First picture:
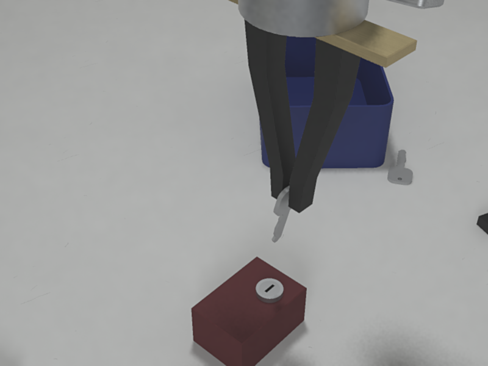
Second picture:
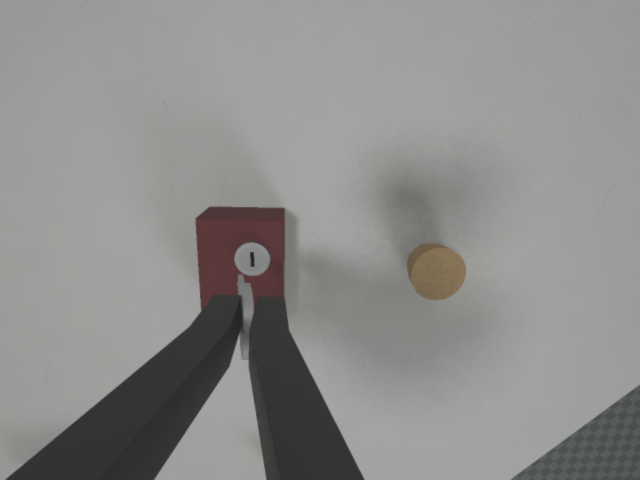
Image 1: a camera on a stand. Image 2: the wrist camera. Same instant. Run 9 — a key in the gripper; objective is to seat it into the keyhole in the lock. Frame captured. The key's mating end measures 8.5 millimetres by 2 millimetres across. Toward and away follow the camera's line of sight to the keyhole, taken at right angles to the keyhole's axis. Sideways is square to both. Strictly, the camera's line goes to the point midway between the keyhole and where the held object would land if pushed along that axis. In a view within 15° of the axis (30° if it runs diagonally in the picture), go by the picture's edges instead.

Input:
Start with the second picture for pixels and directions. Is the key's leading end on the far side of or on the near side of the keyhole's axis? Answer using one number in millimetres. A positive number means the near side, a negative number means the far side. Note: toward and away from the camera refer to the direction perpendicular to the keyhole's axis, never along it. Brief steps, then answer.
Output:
The second picture: tip at (240, 281), keyhole at (252, 259)
The first picture: tip at (274, 241), keyhole at (269, 288)
Let g be the gap along the axis, d the offset away from the second picture's camera, and s the offset to the right in the second picture
s ≈ -1.6 mm
In the second picture it looks 10.9 mm out along the axis: 0.34 g + 0.94 d + 0.01 s = 10.9
In the first picture it looks 31.0 mm out along the axis: 0.68 g - 0.37 d - 0.63 s = 31.0
Solving: g = 42.1 mm, d = -3.6 mm
So: 3.6

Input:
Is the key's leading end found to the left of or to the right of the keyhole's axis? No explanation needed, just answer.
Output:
Left

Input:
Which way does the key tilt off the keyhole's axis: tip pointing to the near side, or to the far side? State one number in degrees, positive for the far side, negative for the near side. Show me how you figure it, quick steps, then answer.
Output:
Tip at (240, 281)
50 mm back along its center line: (247, 332)
If it were straight, that would be at (215, 343)
The difference has a component of 18.6 px to the near side
At about 2.9 px/mm, that's 18.6 / 2.9 = 6.4 mm
Its rear end leans asin(6.4 / 50) = 7° that way, so its tip points to the far side
So: 7

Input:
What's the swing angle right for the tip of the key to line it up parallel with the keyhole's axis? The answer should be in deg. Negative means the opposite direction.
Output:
9
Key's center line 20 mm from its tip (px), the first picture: (281, 220)
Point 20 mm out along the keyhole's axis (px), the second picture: (247, 272)
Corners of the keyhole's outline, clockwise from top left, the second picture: (250, 251), (254, 251), (254, 266), (250, 266)
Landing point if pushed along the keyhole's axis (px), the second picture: (251, 252)
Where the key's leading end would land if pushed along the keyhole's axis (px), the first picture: (273, 285)
